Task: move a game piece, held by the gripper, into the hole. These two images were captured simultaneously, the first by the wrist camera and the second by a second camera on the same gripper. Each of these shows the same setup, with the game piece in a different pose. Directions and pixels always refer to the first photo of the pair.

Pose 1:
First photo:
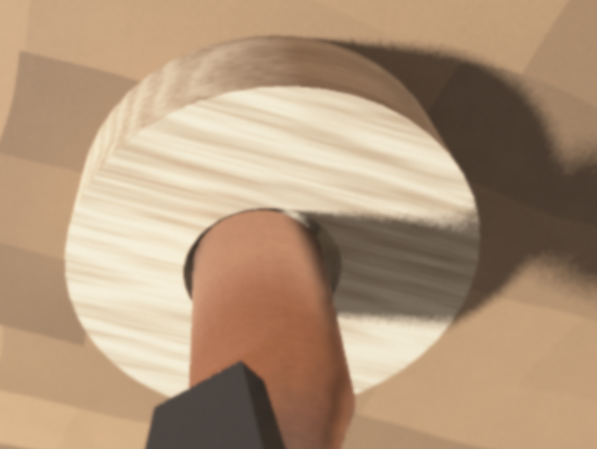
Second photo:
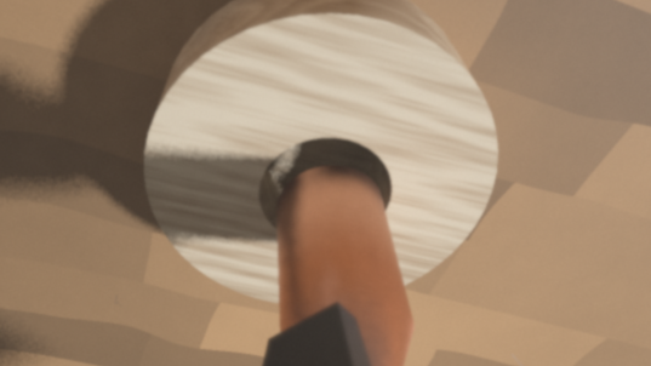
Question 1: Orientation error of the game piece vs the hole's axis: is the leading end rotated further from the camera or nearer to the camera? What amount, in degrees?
2° further
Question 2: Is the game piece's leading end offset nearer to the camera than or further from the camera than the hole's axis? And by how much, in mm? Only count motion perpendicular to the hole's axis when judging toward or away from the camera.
3 mm nearer
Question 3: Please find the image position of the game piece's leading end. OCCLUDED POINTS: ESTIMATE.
[258, 264]

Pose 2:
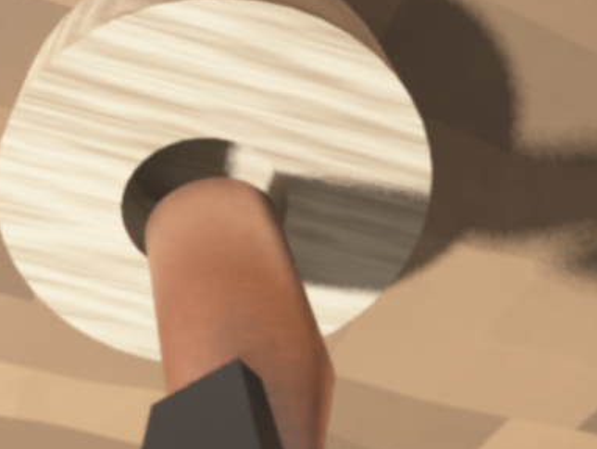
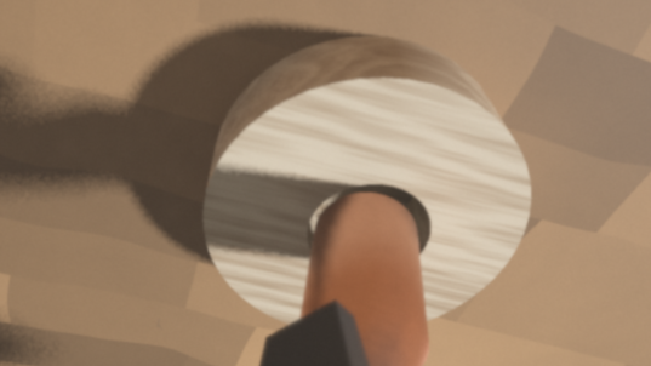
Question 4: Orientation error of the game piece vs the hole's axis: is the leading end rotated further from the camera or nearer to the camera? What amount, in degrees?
5° nearer
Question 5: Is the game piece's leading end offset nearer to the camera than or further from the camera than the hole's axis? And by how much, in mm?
2 mm further
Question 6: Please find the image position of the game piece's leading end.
[211, 230]

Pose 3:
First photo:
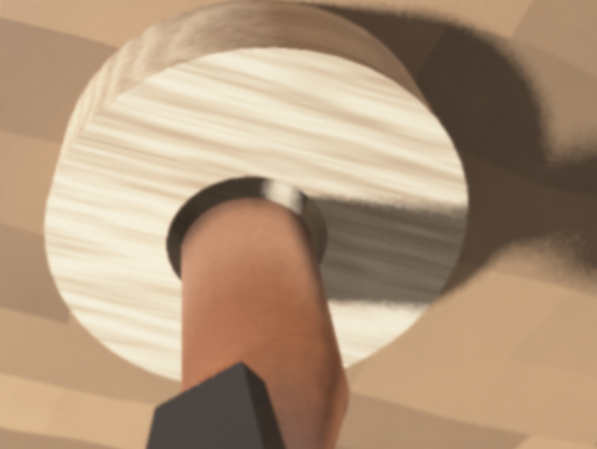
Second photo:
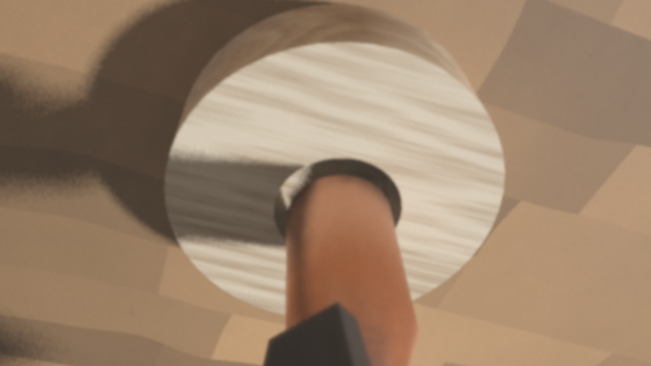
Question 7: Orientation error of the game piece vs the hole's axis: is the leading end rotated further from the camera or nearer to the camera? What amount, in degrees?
0°
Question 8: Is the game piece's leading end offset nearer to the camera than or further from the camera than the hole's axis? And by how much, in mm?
0 mm
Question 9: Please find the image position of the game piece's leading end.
[246, 251]
